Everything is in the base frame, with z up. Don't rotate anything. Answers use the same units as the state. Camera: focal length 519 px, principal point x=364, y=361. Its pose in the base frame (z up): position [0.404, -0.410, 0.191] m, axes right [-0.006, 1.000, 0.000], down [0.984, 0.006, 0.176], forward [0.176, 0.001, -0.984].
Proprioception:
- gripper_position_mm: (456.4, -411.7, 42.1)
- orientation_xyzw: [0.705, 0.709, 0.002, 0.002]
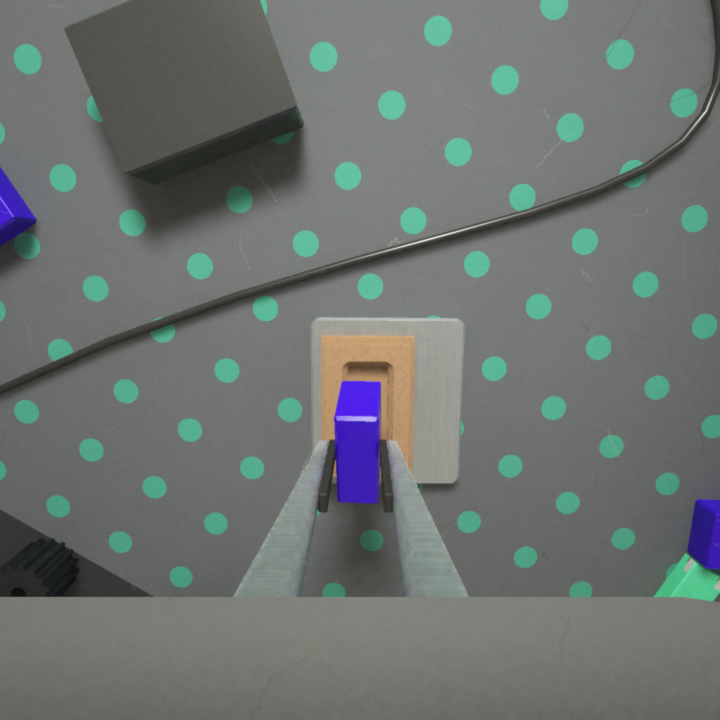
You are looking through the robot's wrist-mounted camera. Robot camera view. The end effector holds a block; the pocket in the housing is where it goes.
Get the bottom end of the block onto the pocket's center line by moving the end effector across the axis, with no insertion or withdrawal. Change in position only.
(-0.3, 1.9, 0.0)
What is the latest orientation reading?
[0.705, 0.709, 0.002, 0.002]
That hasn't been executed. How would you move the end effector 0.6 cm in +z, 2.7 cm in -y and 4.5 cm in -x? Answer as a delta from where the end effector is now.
(-45.0, -27.0, 6.0)
